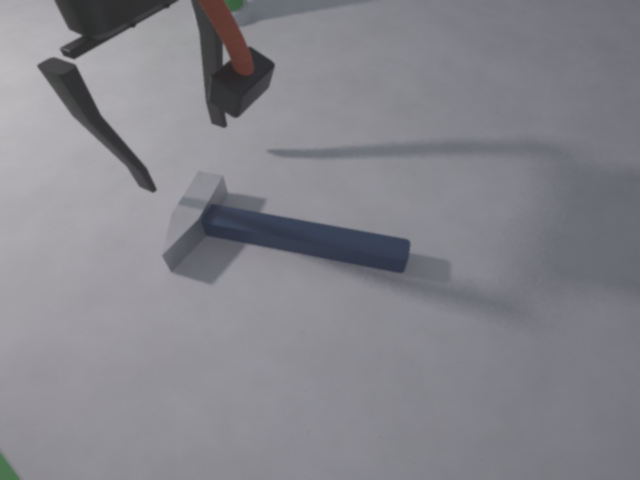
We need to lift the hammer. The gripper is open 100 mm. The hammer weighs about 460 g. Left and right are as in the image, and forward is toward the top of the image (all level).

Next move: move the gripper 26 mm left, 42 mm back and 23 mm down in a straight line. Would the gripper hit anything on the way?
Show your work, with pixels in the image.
Path of the gripper's tip: [186, 153] to [156, 201]
Height above the table: 35 mm to 13 mm
Nothing is in the way.
Answer: No.
